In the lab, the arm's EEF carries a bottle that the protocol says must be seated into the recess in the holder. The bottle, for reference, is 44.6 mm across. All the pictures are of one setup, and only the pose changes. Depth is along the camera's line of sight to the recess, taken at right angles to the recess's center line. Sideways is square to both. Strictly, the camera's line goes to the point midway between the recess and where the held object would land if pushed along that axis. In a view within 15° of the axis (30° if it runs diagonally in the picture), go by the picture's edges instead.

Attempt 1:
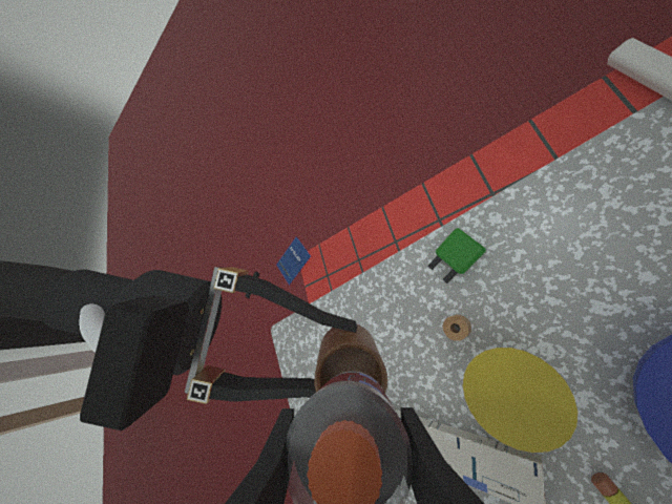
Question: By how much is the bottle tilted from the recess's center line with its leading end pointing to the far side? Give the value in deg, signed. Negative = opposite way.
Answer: 20
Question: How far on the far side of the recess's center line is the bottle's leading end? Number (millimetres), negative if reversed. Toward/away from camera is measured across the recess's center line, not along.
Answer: 4.7
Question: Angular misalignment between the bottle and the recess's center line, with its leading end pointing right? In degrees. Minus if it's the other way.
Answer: 3
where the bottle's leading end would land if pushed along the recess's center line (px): (351, 386)
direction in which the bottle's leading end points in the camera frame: [0.08, 0.36, 0.93]

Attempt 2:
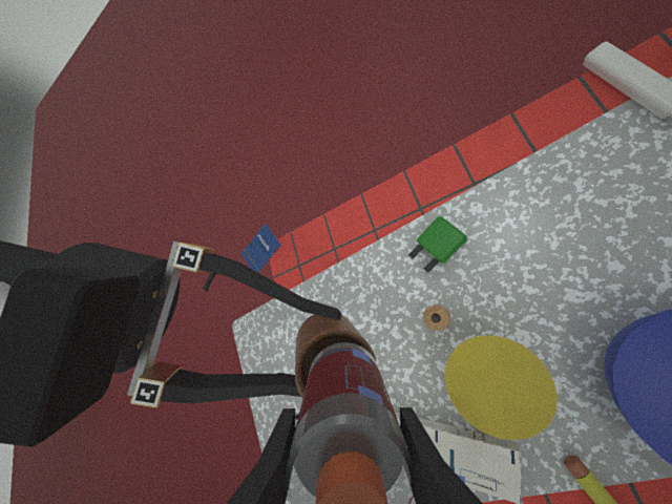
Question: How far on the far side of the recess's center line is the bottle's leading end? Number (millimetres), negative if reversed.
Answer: 3.5
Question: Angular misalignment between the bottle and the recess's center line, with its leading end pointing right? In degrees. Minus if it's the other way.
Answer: 8
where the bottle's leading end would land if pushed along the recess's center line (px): (343, 374)
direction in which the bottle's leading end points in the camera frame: [0.00, 0.02, 1.00]

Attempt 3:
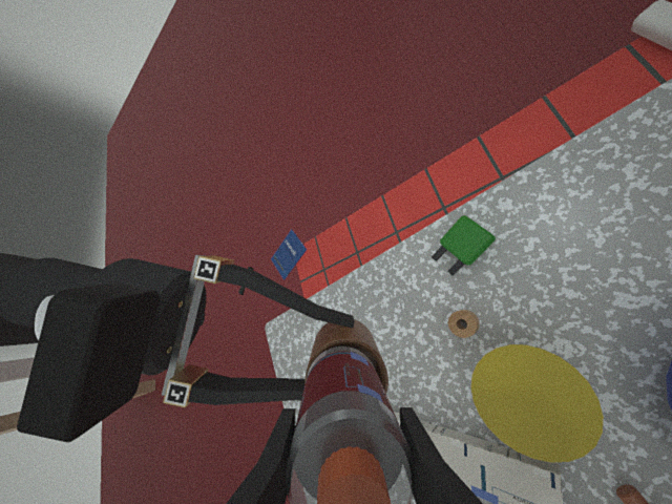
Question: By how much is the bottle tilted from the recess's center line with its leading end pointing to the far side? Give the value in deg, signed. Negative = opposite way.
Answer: 3
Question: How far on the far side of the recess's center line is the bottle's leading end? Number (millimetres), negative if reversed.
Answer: -1.1
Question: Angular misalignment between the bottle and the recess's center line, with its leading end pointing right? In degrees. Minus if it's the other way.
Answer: -1
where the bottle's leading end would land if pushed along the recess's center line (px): (341, 379)
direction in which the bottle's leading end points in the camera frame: [-0.03, 0.07, 1.00]

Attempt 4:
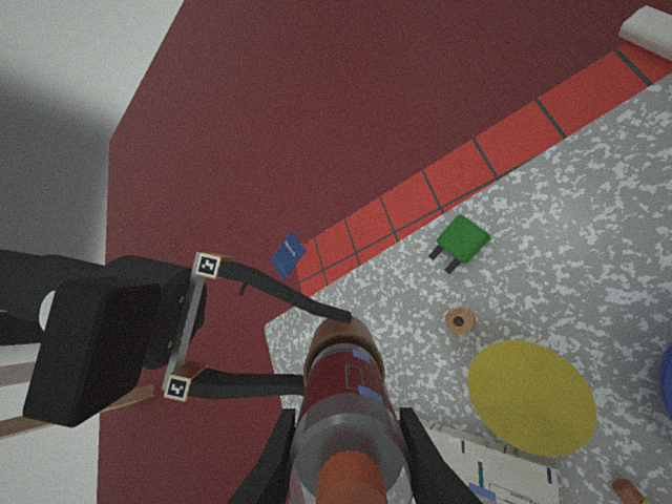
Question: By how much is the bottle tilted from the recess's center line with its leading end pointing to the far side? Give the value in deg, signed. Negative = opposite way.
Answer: -1
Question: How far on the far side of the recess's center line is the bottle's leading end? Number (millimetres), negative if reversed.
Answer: 0.1
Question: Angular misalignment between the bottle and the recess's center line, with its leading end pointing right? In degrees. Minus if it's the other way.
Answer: 0
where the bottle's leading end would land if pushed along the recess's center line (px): (344, 374)
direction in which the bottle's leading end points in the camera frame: [0.00, 0.03, 1.00]

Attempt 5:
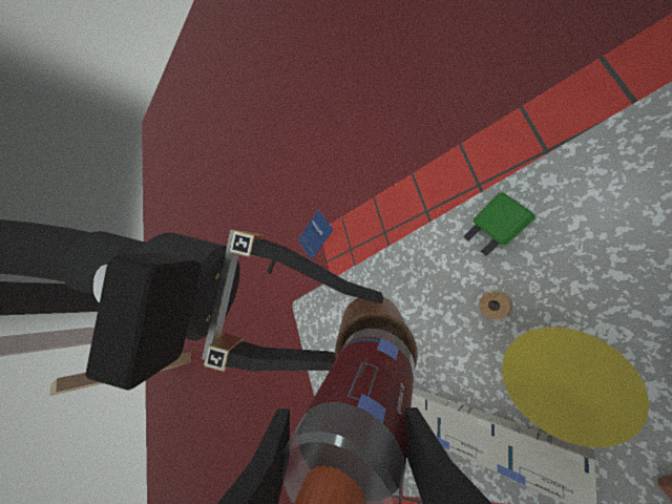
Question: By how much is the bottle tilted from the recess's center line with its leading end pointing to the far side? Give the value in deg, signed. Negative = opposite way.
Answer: -7
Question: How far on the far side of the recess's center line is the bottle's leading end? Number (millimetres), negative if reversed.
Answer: 0.6
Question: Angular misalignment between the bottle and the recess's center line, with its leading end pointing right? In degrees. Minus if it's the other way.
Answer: 15
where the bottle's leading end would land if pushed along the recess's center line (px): (376, 354)
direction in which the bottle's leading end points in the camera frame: [0.32, -0.19, 0.93]

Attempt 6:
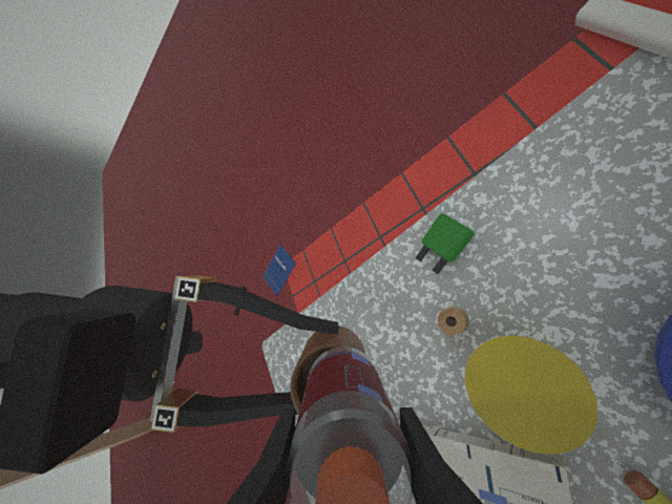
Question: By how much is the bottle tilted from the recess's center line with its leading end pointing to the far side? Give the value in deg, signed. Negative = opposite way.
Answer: 0
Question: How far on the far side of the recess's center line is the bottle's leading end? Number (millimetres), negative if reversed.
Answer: -4.1
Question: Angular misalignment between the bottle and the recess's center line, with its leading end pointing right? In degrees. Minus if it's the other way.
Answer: -1
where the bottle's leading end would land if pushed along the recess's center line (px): (343, 381)
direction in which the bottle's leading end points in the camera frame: [-0.01, 0.08, 1.00]

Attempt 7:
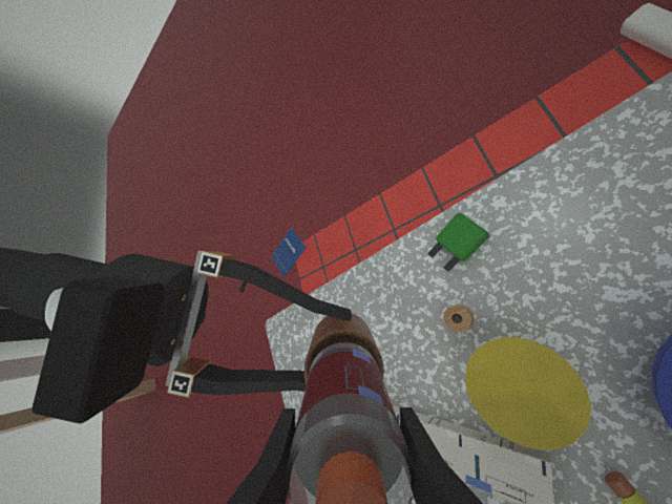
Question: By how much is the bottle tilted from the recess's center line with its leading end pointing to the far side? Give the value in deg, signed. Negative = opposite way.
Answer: 0
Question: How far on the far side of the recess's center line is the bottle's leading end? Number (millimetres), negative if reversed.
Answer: 0.0
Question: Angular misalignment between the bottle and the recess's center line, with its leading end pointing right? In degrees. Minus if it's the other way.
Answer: 0
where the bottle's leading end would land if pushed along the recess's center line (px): (344, 370)
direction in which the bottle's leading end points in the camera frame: [0.00, 0.02, 1.00]

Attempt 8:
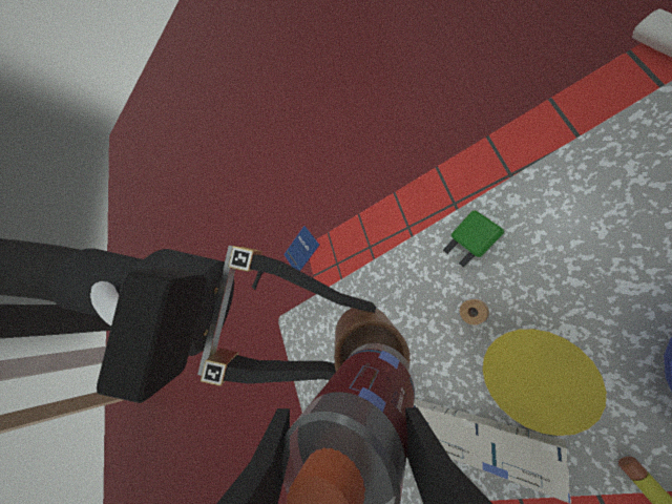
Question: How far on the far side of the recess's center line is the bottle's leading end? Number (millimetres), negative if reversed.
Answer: 3.9
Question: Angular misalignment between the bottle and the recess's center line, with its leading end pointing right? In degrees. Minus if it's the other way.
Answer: 19
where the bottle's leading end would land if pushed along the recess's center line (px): (374, 364)
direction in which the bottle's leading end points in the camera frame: [0.34, 0.01, 0.94]
